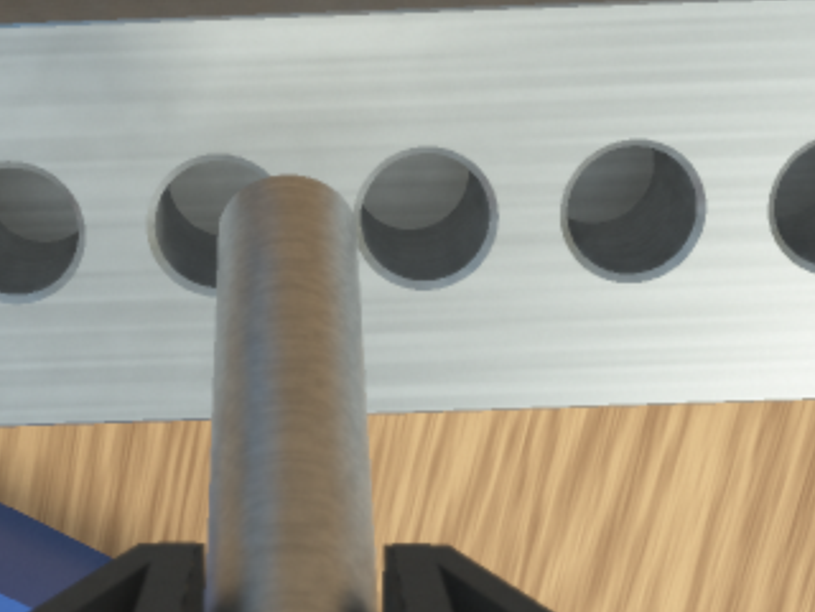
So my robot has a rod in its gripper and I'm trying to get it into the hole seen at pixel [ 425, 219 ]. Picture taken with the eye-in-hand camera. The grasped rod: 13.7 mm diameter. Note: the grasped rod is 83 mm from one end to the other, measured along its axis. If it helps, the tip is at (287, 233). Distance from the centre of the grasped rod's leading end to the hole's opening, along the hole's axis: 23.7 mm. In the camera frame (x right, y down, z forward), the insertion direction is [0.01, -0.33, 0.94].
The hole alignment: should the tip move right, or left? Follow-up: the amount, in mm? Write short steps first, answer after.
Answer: Tip at (287, 233), hole at (425, 219)
Gap along the axis ≈ 23.7 mm
Pushed straight in, it lands at (287, 187)
Its miss has a component of 138.7 px left
Scale that way ≈ 9.05 px/mm
Offset = 138.7 / 9.05 = 15.3 mm
Answer: right, 15.3 mm
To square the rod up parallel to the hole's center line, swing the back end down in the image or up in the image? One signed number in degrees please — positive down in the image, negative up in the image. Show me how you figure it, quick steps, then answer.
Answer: Tip at (287, 233)
50 mm back along its center line: (291, 589)
If it were straight, that would be at (287, 377)
The difference has a component of 227.3 px down in the image
At about 12.2 px/mm, that's 227.3 / 12.2 = 18.6 mm
Its back end leans asin(18.6 / 50) = 22° that way, so its tip points up in the image
Answer: -22
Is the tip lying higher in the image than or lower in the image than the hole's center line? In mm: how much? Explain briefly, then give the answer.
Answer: Tip at (287, 233), hole at (425, 219)
Gap along the axis ≈ 23.7 mm
Pushed straight in, it lands at (287, 187)
Its miss has a component of 31.8 px up in the image
Scale that way ≈ 8.96 px/mm
Offset = 31.8 / 8.96 = 3.5 mm
Answer: higher, 3.5 mm
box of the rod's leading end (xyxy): [218, 174, 356, 289]
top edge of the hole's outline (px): (427, 154)
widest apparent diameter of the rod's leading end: 138 px
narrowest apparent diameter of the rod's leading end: 114 px
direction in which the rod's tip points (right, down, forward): [0.00, -0.66, 0.76]
